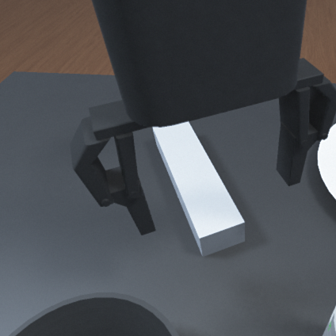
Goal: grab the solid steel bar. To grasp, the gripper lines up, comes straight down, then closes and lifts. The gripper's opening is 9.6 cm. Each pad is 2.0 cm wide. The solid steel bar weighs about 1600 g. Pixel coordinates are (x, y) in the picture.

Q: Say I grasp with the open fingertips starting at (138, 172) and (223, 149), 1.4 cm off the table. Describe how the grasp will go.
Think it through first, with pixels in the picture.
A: Way in: clear.
The fingers overlap it by 1.5 cm from their tips.
Width at the pads: 4.1 cm
Once gripped, the pads press on it head-on.
Weight: about 1600 g
Center of mass: (193, 177), 2.9 cm horizontally from the middle of where it's gripped
That's more twist than the pads can resist.
Answer: It swings in the fingers, since they grip too far from its center of mass.
